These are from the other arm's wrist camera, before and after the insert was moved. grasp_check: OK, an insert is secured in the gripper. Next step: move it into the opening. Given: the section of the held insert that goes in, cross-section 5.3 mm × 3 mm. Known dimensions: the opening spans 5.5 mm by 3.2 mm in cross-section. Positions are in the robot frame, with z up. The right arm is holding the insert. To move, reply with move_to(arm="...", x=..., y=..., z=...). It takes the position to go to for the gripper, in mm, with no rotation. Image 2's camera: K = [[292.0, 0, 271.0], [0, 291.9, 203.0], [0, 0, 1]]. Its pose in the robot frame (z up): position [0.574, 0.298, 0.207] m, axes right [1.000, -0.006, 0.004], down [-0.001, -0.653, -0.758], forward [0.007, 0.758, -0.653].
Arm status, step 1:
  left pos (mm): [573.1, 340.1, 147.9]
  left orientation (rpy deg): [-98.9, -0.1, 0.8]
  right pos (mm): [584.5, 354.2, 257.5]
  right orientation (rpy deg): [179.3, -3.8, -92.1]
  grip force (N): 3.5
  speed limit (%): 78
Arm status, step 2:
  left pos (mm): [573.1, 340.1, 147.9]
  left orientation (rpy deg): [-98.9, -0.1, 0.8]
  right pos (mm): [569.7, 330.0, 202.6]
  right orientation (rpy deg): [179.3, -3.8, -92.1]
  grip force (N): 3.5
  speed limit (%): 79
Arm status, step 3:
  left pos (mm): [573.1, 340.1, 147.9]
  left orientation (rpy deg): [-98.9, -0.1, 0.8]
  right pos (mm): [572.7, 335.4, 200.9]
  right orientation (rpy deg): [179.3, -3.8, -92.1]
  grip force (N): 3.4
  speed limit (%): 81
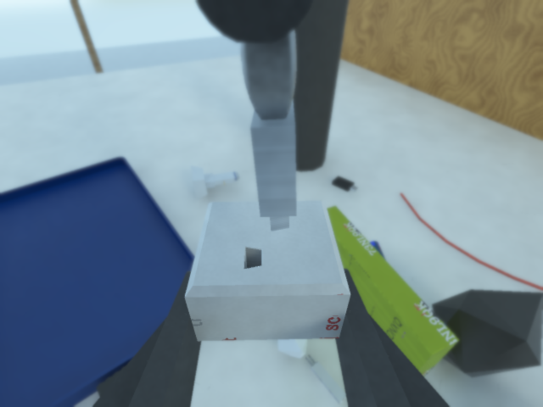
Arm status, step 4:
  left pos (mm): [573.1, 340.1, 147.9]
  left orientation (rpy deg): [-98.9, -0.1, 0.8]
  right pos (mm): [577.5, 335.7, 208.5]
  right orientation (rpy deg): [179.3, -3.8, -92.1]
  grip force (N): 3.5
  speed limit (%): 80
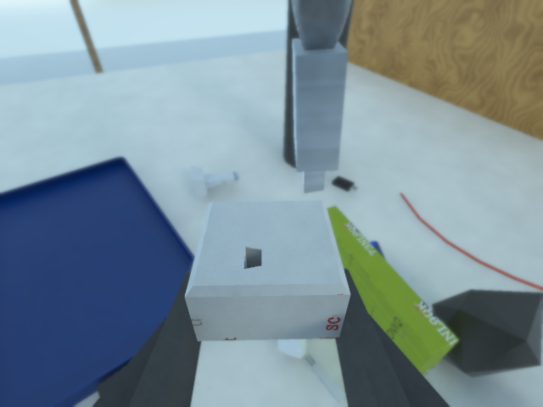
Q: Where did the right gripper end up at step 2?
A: [569.7, 330.0, 202.6]

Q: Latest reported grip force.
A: 3.5 N

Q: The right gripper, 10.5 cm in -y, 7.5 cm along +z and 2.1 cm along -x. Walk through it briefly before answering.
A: Now at [577.5, 335.7, 208.5]
Move by [-21.0, -105.0, 75.0]
x: 577.5 - 21.0 = 556.5
y: 335.7 - 105.0 = 230.7
z: 208.5 + 75.0 = 283.5
=> move_to(arm="right", x=556.5, y=230.7, z=283.5)
